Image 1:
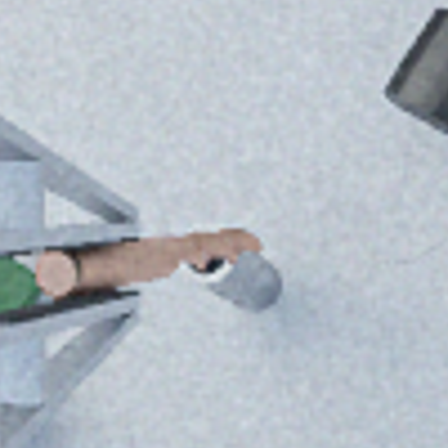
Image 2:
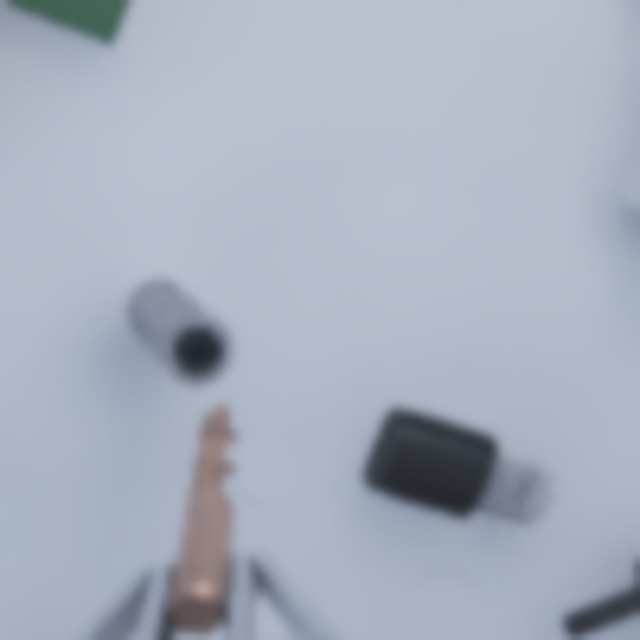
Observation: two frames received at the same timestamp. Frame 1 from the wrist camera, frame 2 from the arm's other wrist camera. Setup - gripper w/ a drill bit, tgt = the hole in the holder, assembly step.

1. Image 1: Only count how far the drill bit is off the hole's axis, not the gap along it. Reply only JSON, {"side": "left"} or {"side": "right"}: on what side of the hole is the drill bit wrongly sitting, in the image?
{"side": "right"}
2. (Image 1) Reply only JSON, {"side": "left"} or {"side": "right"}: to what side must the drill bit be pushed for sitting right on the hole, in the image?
{"side": "left"}
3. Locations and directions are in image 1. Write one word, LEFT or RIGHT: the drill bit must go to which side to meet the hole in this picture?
LEFT
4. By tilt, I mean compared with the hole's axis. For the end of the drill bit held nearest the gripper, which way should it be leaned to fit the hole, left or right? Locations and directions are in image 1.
right
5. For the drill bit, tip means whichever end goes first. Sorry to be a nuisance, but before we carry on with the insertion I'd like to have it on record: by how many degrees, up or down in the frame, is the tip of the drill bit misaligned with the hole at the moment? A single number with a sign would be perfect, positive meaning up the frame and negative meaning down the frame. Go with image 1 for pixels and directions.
+14°
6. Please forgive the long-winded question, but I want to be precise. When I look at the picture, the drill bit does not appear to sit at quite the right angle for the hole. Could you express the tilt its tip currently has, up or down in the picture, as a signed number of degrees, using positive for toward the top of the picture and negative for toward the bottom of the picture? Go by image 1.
+14°
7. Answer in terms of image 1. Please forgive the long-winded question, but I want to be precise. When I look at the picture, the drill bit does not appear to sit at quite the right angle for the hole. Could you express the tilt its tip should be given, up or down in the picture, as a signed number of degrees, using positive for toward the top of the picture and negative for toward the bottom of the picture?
-14°
